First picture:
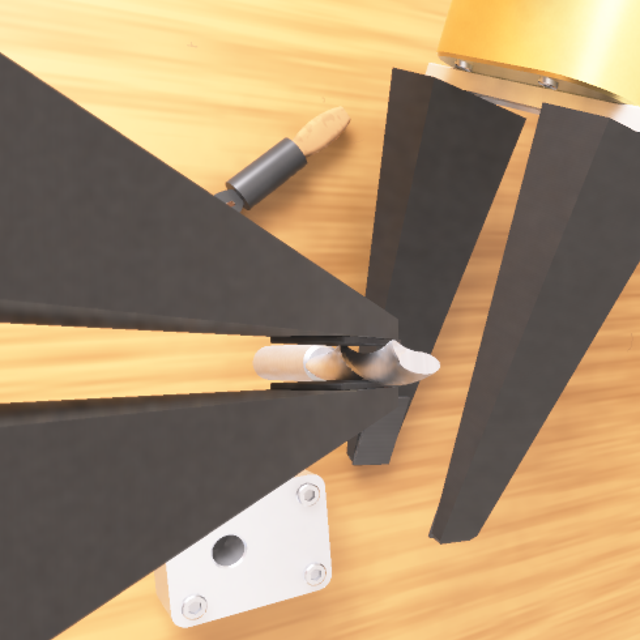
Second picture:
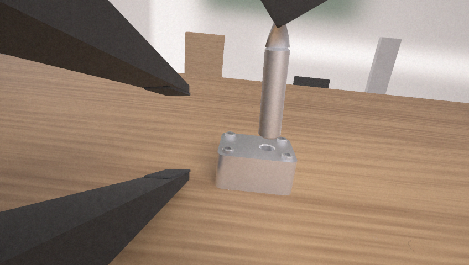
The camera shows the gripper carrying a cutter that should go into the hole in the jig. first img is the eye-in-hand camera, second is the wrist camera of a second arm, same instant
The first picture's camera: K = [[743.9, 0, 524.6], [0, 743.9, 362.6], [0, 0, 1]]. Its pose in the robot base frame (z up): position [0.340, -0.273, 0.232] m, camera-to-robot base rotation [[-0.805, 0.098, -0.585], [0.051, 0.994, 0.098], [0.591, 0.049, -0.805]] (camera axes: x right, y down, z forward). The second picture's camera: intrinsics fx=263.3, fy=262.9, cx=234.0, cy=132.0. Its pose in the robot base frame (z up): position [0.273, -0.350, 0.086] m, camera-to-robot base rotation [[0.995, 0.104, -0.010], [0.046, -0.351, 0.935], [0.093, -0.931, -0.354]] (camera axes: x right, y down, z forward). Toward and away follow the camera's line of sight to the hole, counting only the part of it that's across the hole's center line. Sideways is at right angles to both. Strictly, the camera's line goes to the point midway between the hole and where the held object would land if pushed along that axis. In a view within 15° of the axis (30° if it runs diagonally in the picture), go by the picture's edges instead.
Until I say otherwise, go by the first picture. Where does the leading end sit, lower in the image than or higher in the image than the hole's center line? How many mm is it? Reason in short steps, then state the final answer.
Leading end at (268, 362), hole at (229, 551)
Gap along the axis ≈ 27.3 mm
Pushed straight in, it lands at (237, 357)
Its miss has a component of 174.3 px toward the top of the picture
Scale that way ≈ 3.85 px/mm
Offset = 174.3 / 3.85 = 45.3 mm
=> 45.3 mm higher
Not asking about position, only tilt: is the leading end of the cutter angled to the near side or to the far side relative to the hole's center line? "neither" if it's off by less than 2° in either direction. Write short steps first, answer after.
Leading end at (268, 362)
50 mm back along its center line: (365, 362)
If it were straight, that would be at (352, 375)
The difference has a component of 4.3 px to the far side
At about 5.02 px/mm, that's 4.3 / 5.02 = 0.9 mm
Its rear end leans asin(0.9 / 50) = 1° that way, so its leading end points to the near side
=> neither
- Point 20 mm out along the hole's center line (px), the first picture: (250, 571)
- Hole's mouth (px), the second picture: (267, 147)
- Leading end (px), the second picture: (269, 135)
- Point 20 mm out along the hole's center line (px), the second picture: (271, 115)
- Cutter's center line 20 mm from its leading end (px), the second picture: (274, 82)
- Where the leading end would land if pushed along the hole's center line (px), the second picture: (259, 197)
